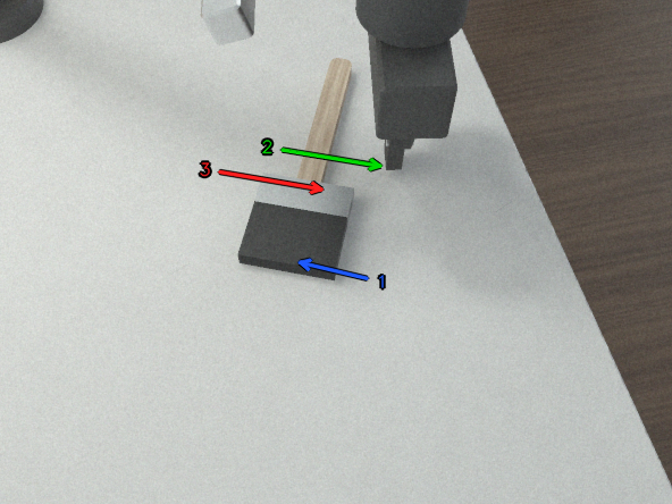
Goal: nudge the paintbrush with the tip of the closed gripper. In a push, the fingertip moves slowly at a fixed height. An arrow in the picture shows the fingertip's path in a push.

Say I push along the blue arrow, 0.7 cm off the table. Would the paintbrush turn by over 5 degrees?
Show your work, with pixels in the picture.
The push goes from (366, 278) to (300, 262).
In the picture, it goes mostly left.
The center of mass is at (308, 186).
The push's line passes below the center of mass.
Pushing left, below the center of mass, turns it clockwise.
Answer: Yes.
